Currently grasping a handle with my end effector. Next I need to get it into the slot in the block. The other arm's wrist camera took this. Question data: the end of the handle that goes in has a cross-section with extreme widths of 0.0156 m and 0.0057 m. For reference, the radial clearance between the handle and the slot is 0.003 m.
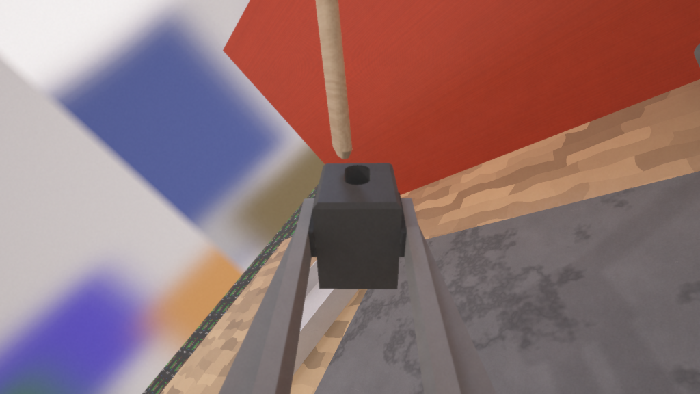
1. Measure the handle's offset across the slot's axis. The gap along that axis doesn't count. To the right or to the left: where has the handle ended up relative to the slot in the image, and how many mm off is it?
To the left, 6 mm
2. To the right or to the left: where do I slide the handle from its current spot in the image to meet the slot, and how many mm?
To the right, 6 mm
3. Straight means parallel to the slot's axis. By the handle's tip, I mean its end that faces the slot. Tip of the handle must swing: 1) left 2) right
1
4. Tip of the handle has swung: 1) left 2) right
2
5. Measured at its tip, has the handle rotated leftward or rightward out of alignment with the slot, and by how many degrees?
Rightward, 4°
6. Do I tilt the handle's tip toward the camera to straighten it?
No.
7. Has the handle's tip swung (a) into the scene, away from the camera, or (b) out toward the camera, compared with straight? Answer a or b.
b
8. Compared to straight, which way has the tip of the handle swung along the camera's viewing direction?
Toward the camera
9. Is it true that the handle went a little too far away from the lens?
Yes
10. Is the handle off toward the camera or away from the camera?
away from the camera
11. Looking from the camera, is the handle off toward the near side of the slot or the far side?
Far side
